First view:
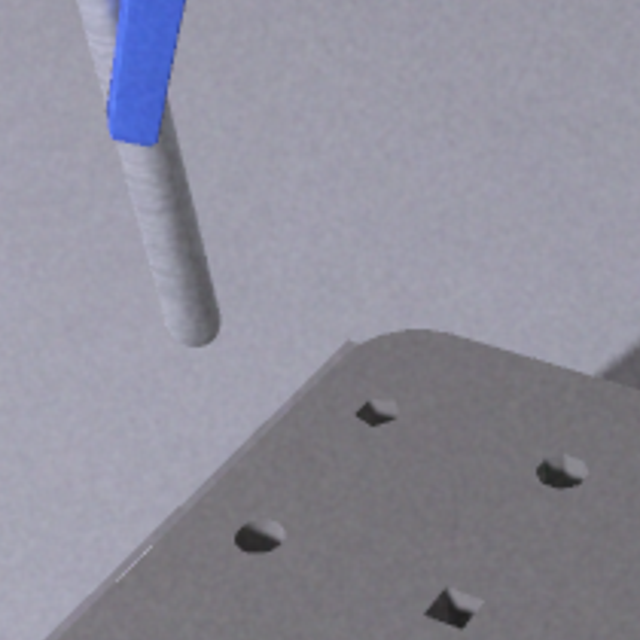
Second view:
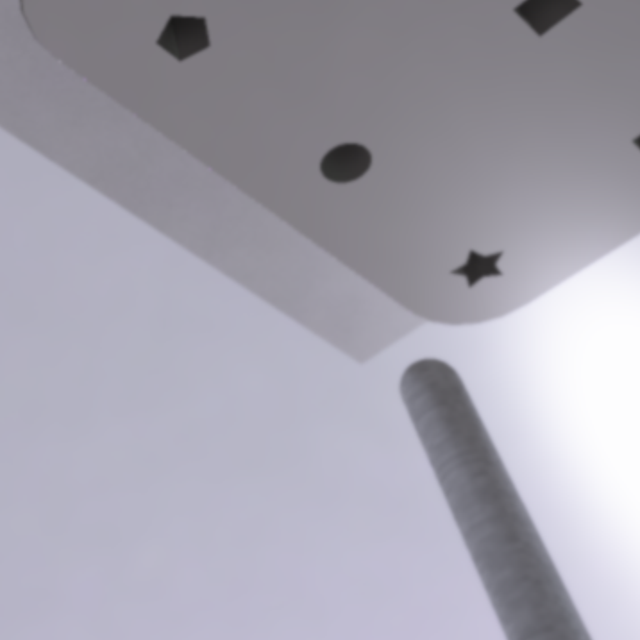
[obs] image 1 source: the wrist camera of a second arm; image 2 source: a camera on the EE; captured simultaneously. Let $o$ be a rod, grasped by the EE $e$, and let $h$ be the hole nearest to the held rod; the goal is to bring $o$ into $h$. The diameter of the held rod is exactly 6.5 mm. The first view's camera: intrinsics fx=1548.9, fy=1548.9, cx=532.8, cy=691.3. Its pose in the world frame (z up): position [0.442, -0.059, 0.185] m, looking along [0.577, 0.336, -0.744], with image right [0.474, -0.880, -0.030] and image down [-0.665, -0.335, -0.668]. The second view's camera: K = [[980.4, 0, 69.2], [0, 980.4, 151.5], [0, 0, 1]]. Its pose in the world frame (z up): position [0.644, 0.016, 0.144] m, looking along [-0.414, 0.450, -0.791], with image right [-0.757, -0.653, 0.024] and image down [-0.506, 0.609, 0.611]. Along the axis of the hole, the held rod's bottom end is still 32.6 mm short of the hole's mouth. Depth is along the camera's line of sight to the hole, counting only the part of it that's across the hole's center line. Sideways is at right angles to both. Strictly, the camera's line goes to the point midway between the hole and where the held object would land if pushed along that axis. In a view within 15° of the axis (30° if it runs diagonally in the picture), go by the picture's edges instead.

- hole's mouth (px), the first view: (259, 536)
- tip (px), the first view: (199, 341)
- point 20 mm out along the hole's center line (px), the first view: (234, 419)
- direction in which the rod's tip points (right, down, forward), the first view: [0.03, 0.61, 0.79]
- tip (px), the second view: (420, 365)
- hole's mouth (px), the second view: (346, 163)
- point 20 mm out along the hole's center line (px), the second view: (388, 269)
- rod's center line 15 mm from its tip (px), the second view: (478, 488)
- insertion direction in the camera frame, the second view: [-0.02, -0.61, 0.79]
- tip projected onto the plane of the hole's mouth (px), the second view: (345, 175)
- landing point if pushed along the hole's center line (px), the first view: (244, 540)
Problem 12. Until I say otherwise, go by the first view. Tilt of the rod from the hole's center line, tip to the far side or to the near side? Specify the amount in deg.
4 degrees to the far side
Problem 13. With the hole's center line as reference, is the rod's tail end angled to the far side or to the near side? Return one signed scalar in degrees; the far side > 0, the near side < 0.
-4
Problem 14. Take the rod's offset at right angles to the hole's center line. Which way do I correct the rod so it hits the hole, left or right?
right
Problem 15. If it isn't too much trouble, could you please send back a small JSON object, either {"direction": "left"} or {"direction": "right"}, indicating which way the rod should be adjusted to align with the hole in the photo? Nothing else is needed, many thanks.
{"direction": "right"}
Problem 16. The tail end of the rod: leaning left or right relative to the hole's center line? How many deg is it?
1 degree left
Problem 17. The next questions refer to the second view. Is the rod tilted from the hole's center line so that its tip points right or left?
left
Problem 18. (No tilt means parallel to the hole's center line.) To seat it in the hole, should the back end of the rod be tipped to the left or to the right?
left
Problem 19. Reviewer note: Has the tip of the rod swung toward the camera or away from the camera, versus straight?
The tip has swung 3° toward the camera.
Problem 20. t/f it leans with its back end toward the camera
false
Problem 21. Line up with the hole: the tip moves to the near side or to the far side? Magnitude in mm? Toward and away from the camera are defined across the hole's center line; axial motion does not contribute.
2 mm to the near side
